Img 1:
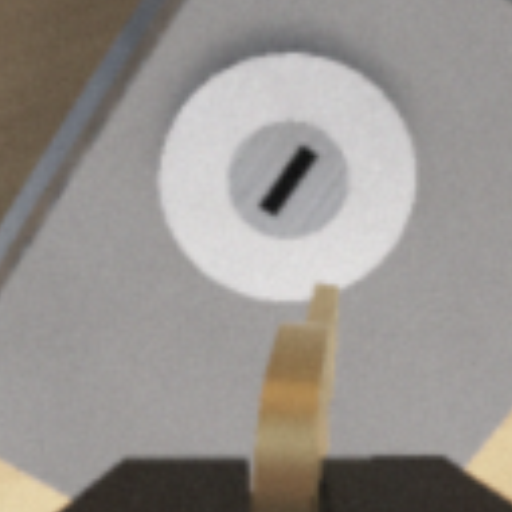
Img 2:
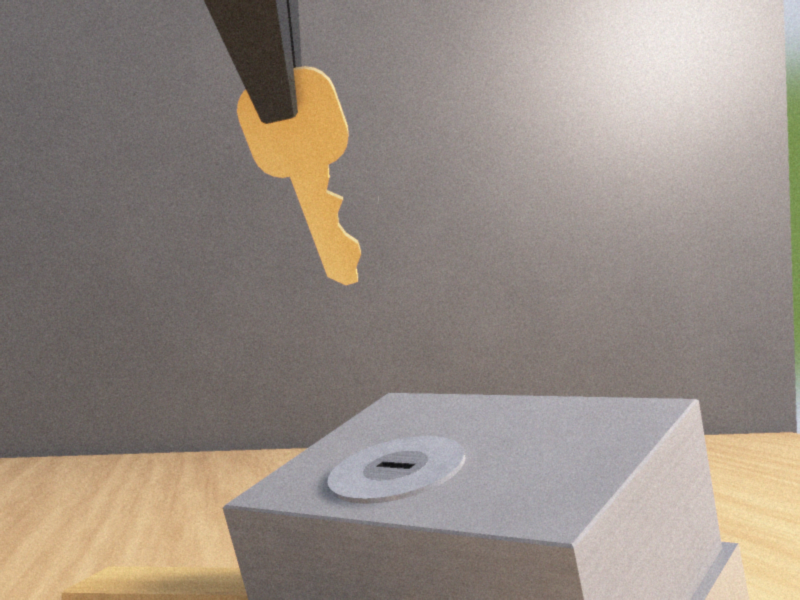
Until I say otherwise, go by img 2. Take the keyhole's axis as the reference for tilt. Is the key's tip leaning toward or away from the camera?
It's leaning away from the camera.
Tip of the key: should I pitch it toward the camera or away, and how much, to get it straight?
Toward, 7°
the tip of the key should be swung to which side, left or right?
left
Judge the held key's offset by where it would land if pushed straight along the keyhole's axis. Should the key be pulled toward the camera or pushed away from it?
pulled
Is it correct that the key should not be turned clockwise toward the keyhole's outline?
No
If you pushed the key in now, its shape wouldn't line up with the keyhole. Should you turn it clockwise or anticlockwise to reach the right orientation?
Turn it clockwise.
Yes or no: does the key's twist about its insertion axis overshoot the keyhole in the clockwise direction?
No
